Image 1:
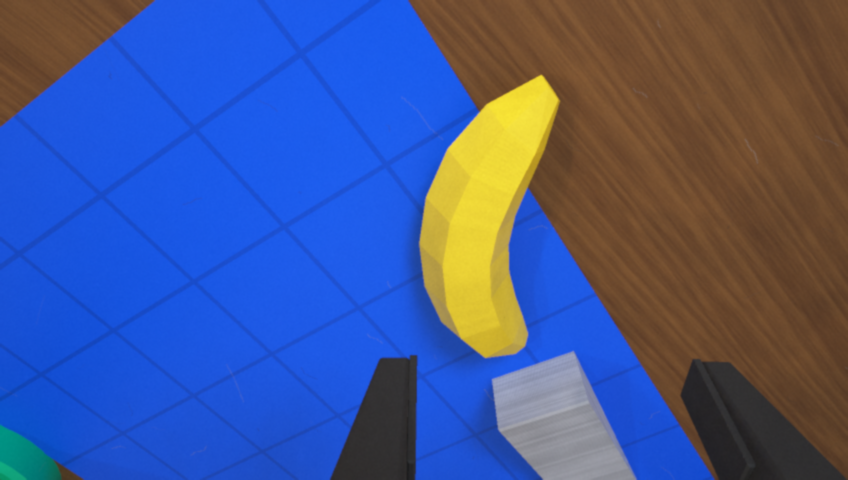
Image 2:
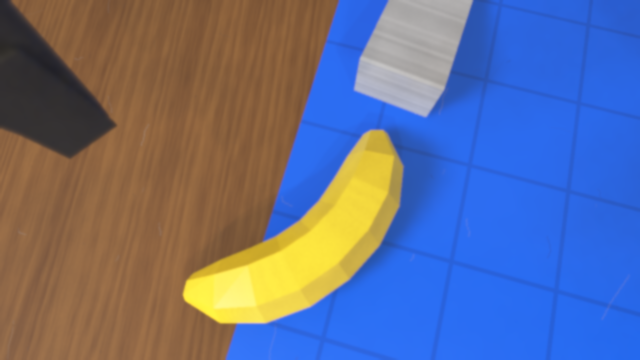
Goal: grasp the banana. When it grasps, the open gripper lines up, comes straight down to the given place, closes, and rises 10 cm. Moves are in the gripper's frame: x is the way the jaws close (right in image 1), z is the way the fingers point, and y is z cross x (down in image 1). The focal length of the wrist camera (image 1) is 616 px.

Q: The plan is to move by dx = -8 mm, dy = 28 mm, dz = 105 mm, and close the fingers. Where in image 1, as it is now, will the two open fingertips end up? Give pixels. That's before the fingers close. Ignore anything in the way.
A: (398, 231) and (555, 234)

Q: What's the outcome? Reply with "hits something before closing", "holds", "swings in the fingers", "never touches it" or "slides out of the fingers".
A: holds
